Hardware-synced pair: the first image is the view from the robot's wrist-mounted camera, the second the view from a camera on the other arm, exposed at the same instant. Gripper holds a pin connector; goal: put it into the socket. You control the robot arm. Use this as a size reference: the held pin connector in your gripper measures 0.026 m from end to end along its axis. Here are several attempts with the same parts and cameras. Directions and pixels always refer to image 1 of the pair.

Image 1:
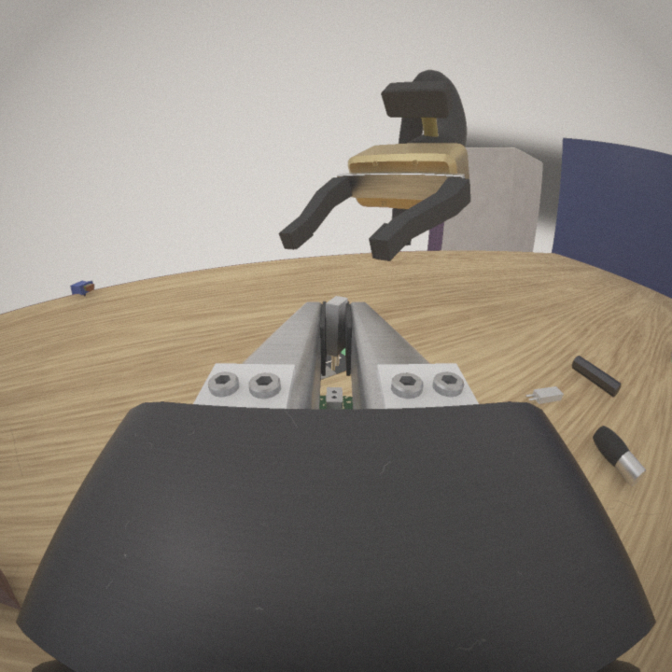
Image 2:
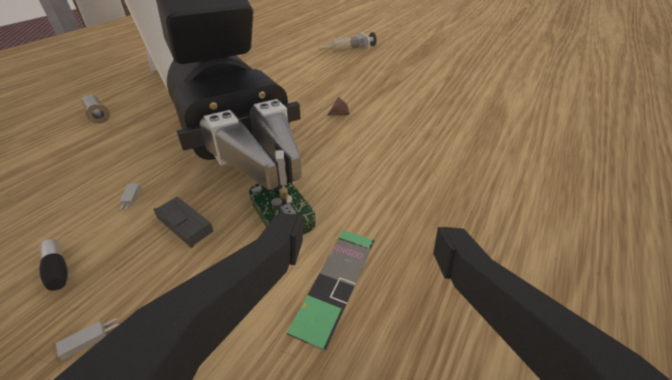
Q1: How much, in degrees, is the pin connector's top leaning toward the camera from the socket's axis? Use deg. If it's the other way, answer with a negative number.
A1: 0.0

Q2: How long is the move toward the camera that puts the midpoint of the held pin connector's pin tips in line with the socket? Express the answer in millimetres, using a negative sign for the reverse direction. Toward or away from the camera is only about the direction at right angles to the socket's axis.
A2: -3
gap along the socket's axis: 15 mm

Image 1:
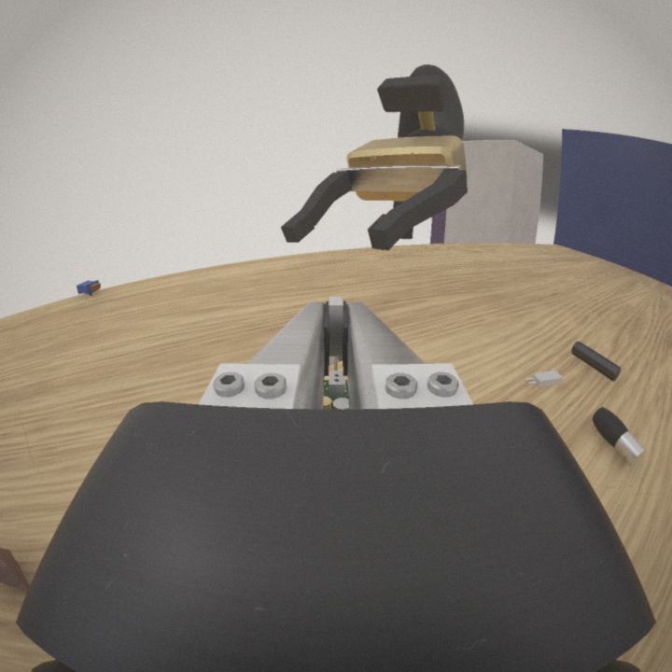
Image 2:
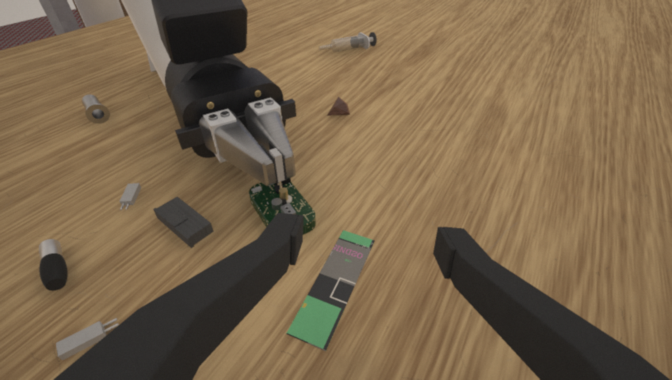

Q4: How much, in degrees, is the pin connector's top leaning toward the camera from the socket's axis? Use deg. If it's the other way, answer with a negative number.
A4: 0.0

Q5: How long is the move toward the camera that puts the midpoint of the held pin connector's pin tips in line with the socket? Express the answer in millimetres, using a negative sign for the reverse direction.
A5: -10

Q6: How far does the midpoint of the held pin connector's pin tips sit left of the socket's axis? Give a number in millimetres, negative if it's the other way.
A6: 0
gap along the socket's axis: 12 mm

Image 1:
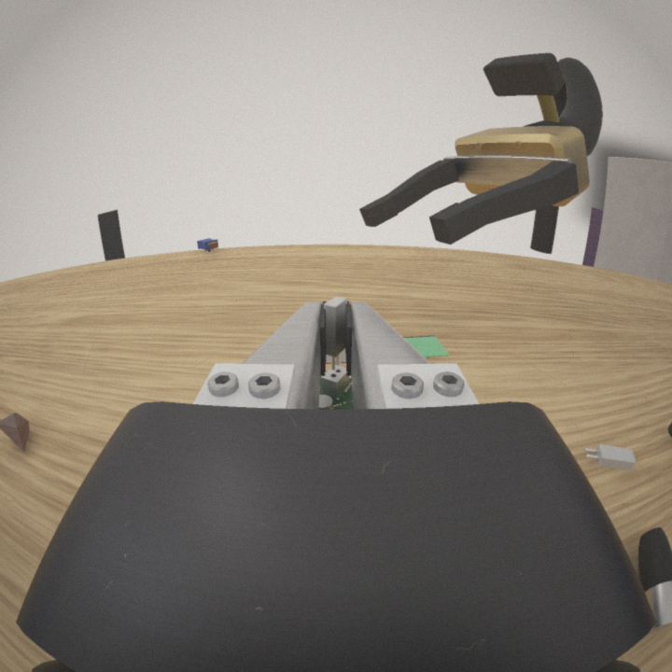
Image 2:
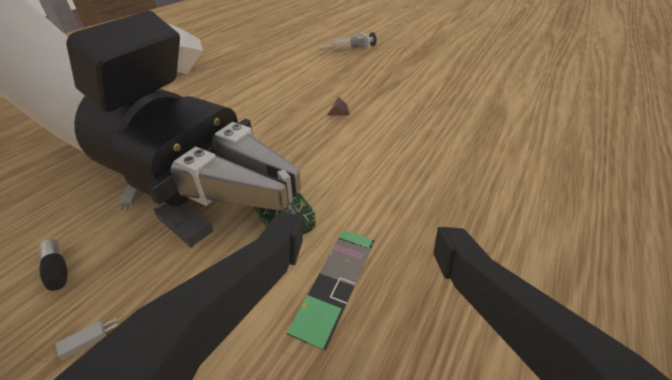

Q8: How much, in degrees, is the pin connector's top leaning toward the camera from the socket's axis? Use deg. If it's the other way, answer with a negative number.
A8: 0.2

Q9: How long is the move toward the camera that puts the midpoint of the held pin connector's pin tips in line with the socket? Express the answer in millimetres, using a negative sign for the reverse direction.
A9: 0

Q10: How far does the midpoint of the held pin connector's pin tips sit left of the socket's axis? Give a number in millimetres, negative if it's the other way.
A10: 0
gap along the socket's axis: 3 mm

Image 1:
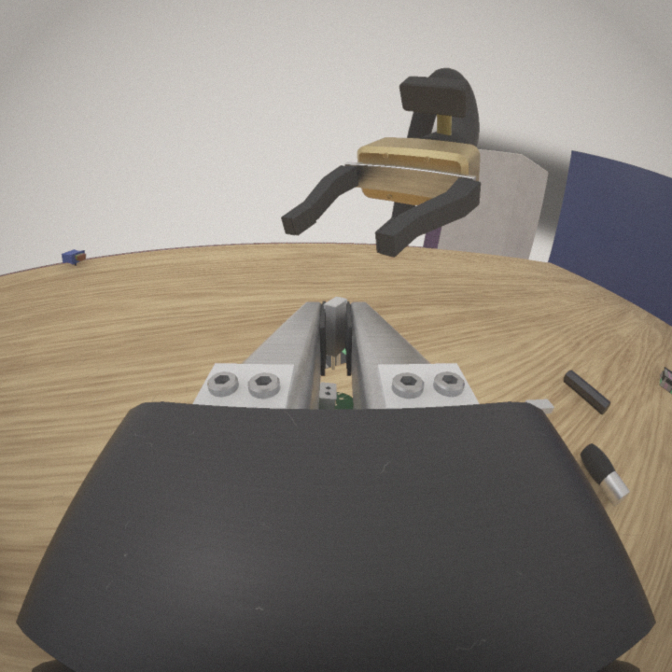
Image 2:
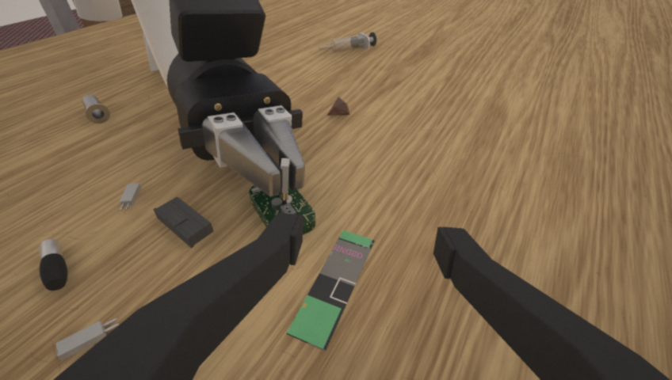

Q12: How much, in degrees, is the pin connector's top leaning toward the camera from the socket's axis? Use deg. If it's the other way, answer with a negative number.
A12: 0.7

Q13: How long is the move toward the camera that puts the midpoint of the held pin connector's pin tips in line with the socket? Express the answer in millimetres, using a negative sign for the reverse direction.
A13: 0

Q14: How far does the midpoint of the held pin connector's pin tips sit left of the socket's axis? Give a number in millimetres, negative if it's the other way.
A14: -2
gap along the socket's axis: 11 mm

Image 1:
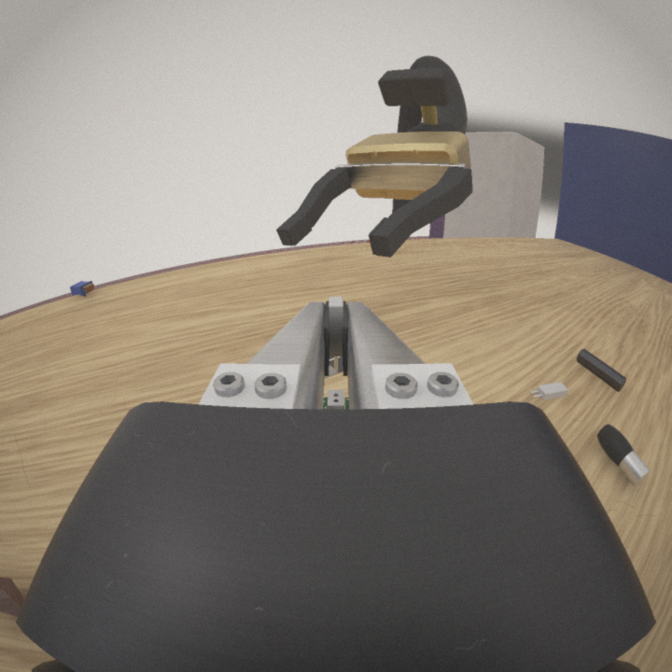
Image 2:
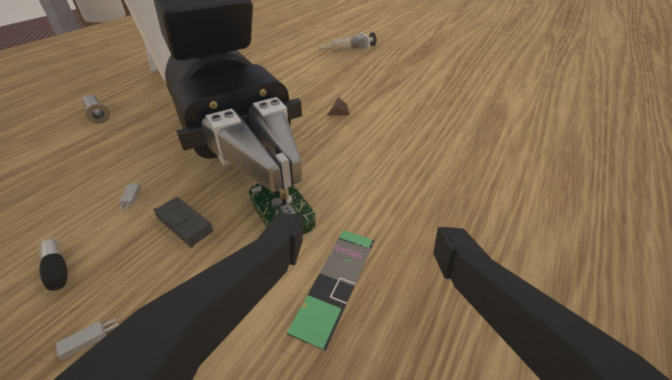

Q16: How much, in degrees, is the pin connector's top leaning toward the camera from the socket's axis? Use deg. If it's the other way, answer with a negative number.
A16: 0.0

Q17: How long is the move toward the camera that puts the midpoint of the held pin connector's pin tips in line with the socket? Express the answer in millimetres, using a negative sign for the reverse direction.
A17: 0

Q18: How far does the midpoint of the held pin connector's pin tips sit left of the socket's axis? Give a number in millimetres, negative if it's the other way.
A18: 0
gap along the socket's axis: 15 mm
